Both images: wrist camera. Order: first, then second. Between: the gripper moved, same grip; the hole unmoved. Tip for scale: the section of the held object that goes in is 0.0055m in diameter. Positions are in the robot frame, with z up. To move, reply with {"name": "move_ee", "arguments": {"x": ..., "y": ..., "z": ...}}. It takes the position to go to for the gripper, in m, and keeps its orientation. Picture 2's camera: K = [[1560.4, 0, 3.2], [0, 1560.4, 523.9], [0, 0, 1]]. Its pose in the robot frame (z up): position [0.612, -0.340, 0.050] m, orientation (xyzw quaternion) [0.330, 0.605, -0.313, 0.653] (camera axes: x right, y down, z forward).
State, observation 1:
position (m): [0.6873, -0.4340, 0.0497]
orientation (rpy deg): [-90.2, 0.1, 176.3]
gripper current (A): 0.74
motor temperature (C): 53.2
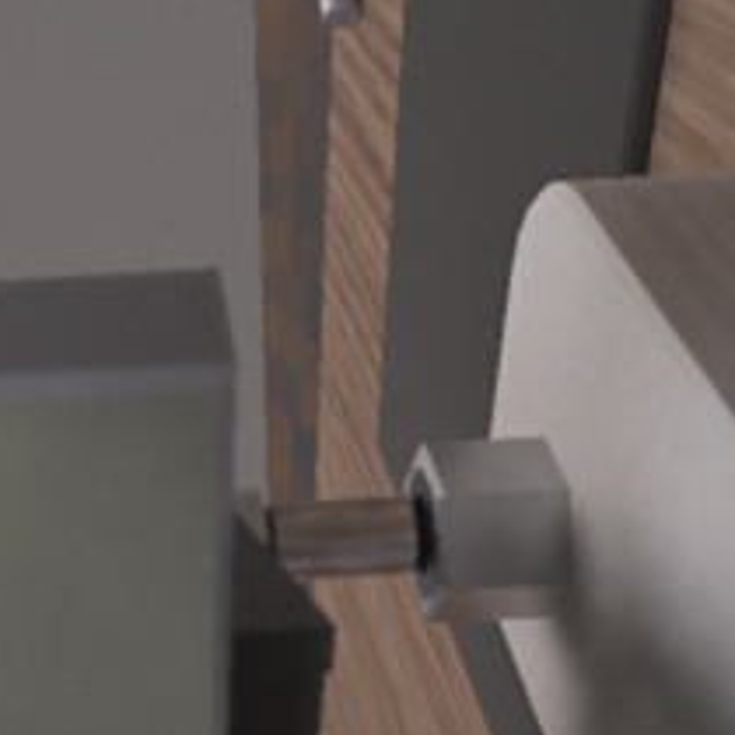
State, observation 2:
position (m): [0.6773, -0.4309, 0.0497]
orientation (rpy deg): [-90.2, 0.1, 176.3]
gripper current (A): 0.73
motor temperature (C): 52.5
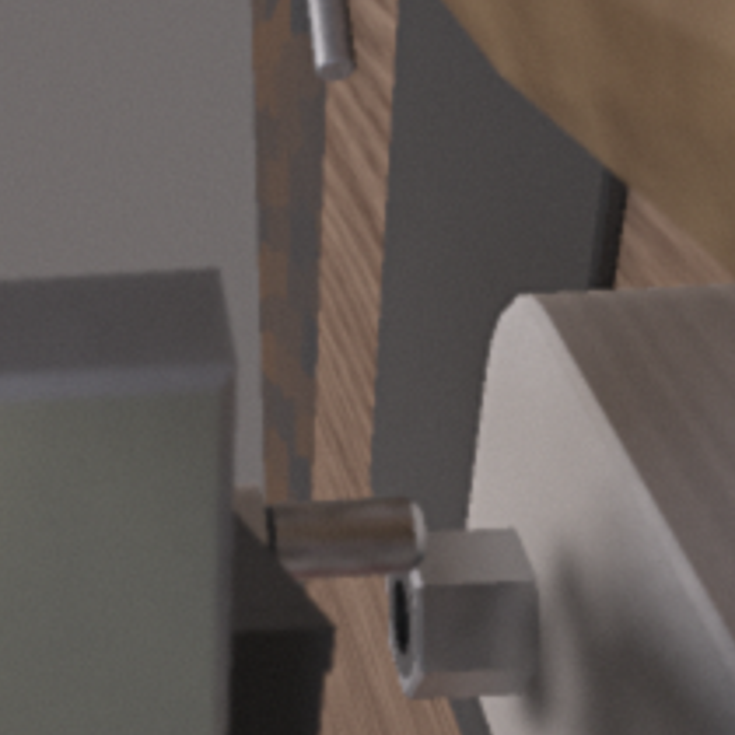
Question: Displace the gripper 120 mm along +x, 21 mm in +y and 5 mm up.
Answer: {"name": "move_ee", "arguments": {"x": 0.7973, "y": -0.4099, "z": 0.0547}}
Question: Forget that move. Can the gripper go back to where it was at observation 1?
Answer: {"name": "move_ee", "arguments": {"x": 0.6873, "y": -0.4340, "z": 0.0497}}
